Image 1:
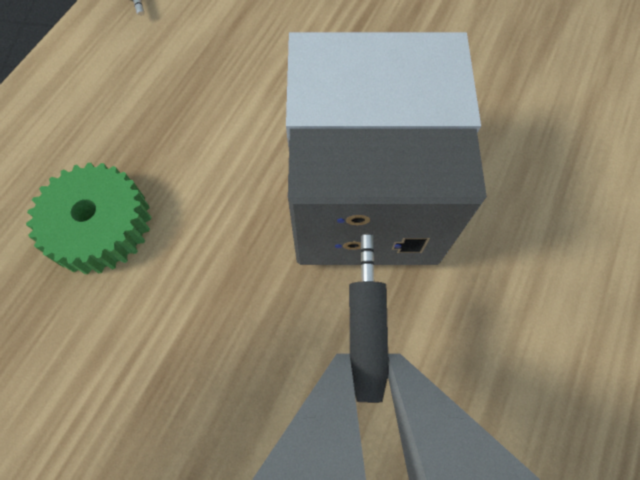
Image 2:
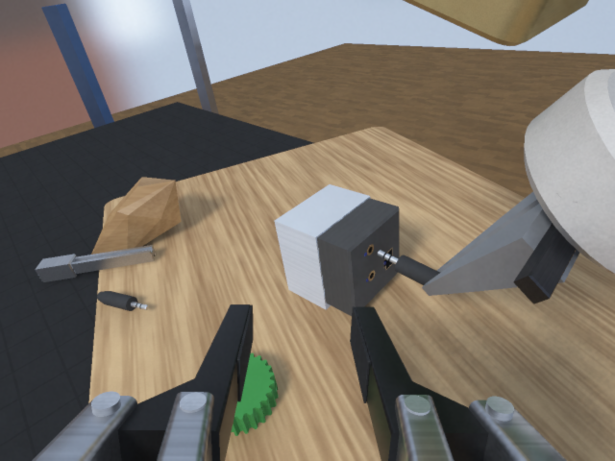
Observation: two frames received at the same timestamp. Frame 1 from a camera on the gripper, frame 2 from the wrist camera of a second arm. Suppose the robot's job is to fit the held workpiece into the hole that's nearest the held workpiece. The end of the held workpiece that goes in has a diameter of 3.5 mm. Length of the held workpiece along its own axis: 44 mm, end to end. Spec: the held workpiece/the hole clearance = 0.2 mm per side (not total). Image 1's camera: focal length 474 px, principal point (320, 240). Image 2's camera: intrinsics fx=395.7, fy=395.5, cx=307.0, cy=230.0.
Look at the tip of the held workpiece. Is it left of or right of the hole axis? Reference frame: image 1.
right
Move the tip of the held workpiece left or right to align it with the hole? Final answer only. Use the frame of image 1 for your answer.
left
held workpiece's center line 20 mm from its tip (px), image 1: (368, 306)
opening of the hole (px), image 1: (358, 220)
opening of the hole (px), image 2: (370, 249)
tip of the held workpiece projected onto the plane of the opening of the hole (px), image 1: (366, 223)
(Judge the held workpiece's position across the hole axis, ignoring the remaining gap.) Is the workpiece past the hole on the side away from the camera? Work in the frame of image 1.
Yes
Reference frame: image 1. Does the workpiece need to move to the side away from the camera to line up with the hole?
No
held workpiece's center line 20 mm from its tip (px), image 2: (409, 267)
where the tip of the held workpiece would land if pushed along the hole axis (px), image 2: (373, 250)
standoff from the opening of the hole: 3.6 mm
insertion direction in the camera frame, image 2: [-0.74, -0.29, 0.61]
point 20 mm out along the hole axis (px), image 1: (360, 290)
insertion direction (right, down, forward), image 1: [0.00, -0.93, 0.38]
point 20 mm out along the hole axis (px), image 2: (401, 261)
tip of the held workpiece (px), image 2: (378, 252)
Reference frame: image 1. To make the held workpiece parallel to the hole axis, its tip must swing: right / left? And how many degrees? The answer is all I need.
1° left
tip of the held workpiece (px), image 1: (367, 234)
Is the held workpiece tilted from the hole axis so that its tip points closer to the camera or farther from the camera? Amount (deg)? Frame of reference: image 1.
6° closer
